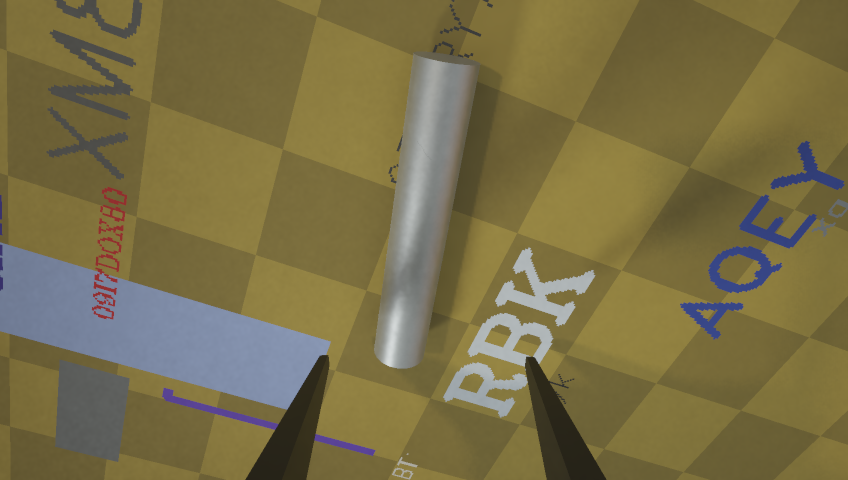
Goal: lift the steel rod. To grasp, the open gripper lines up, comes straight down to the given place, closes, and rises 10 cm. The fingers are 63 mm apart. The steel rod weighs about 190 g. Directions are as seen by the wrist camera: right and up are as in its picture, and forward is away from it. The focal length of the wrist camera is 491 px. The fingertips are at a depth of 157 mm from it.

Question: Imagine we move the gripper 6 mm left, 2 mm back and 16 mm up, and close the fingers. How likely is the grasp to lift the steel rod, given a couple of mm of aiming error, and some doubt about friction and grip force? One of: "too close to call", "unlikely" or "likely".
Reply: unlikely

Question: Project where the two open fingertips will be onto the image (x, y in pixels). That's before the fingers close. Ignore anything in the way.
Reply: (308, 309) and (507, 310)

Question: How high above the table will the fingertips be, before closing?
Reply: 16 mm

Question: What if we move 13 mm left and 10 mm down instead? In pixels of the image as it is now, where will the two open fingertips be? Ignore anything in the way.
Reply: (287, 390) and (483, 392)

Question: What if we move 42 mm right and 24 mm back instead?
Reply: (467, 381) and (700, 383)

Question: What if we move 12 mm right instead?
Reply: (365, 359) and (562, 361)

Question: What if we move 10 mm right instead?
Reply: (358, 359) and (555, 361)

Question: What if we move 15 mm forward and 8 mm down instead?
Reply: (337, 372) and (516, 374)

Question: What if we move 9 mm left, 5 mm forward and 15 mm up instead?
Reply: (303, 311) and (493, 312)
